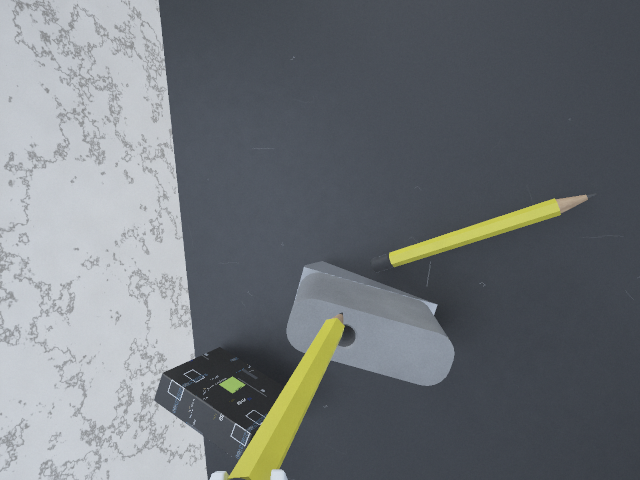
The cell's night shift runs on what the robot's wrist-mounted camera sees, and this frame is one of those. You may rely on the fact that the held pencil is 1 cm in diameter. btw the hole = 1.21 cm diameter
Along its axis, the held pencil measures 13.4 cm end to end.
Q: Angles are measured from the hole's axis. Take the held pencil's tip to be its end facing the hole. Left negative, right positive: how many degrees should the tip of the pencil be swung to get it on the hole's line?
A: -11°

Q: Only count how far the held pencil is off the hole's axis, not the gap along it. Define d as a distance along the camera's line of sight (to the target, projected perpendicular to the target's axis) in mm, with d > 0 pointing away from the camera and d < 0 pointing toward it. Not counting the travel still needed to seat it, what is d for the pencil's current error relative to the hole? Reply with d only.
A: -16.7

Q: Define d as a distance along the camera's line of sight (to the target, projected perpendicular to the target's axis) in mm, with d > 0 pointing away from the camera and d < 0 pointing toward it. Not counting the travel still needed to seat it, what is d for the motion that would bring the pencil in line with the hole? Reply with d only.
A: 16.7
